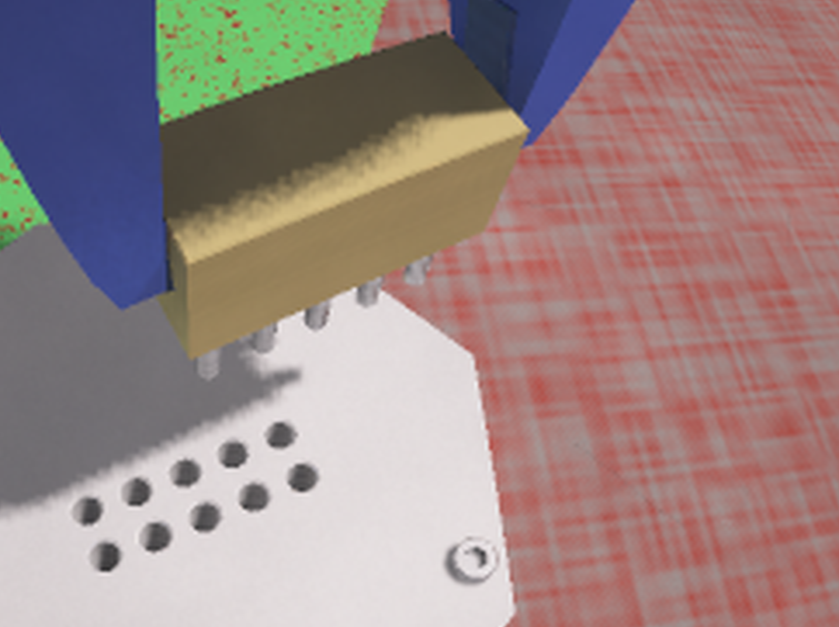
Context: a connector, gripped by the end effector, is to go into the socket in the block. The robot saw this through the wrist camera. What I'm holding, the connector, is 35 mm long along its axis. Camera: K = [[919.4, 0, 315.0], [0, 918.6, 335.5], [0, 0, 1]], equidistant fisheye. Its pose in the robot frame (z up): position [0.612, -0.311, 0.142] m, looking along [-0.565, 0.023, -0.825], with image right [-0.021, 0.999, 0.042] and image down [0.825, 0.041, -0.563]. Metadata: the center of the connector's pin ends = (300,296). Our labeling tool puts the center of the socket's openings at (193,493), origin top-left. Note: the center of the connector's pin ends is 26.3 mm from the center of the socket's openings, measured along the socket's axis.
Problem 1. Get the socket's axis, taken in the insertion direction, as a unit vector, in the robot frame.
[0.00, 0.00, -1.00]
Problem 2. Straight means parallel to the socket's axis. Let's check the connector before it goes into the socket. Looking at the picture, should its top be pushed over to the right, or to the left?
Left
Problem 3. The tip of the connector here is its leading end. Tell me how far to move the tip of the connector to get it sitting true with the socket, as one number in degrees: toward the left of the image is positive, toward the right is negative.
-3°
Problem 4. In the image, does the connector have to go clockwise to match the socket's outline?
Yes.
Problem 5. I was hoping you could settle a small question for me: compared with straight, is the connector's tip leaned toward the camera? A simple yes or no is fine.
No
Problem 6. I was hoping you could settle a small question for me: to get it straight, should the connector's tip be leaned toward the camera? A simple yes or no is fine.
Yes
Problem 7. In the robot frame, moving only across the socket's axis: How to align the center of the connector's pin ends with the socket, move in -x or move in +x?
+x
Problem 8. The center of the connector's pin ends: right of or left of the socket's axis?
Right
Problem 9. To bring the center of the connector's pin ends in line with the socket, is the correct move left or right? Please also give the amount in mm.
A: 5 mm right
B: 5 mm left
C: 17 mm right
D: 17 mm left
D
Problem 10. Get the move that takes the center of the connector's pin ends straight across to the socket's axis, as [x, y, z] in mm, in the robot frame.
[18.0, -14.9, 0.0]
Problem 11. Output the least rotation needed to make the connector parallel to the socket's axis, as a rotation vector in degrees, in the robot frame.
[4, -6, 0]
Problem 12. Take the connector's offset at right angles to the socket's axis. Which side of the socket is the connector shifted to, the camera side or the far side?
The far side, 16 mm.
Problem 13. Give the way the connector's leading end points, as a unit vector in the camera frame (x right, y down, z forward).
[-0.10, 0.46, 0.88]
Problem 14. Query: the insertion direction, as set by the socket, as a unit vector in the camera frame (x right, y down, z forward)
[-0.04, 0.56, 0.83]
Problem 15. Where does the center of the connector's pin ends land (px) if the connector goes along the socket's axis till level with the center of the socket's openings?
(296,395)
